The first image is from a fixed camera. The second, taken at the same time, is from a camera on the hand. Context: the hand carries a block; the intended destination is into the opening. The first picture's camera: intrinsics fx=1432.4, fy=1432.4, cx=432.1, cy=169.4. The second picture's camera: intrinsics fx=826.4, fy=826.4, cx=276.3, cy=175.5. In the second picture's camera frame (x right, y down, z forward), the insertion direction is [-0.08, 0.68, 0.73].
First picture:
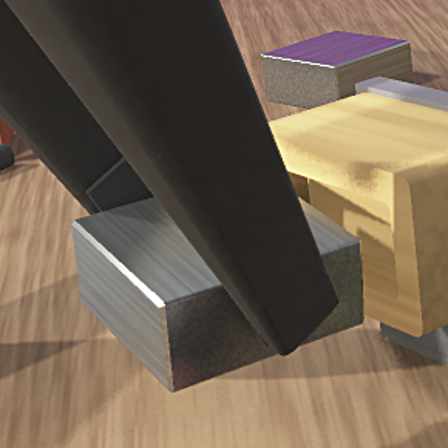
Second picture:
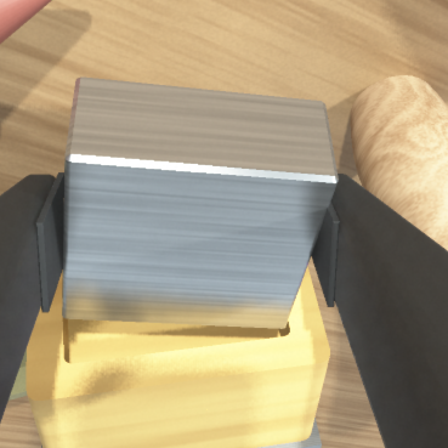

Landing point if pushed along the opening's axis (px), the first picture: (326, 235)
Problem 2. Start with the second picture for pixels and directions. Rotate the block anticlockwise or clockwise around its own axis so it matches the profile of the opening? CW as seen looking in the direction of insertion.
Anticlockwise
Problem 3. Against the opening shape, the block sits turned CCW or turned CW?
CW
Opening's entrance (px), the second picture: (174, 304)
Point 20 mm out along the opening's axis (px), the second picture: (173, 242)
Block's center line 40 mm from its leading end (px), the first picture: (130, 299)
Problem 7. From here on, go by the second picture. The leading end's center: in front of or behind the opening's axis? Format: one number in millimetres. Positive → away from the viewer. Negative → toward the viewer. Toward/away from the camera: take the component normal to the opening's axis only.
1.8
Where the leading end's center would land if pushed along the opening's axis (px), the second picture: (177, 296)
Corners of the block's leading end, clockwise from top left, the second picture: (75, 242), (274, 254), (281, 327), (66, 317)
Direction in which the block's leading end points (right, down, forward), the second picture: [-0.19, 0.68, 0.70]
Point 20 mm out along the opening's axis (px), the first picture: (248, 258)
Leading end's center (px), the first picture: (309, 241)
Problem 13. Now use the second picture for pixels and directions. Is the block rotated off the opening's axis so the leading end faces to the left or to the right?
Left
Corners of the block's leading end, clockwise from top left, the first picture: (259, 170), (361, 240), (364, 319), (264, 243)
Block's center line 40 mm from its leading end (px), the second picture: (203, 137)
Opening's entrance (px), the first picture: (327, 228)
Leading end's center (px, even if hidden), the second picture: (177, 284)
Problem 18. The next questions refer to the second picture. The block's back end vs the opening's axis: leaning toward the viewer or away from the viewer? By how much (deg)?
Away, 1°
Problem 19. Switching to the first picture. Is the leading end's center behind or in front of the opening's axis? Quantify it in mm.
Behind, 1.3 mm
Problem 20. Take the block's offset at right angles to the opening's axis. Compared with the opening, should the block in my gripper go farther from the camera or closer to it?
It should go closer to the camera.
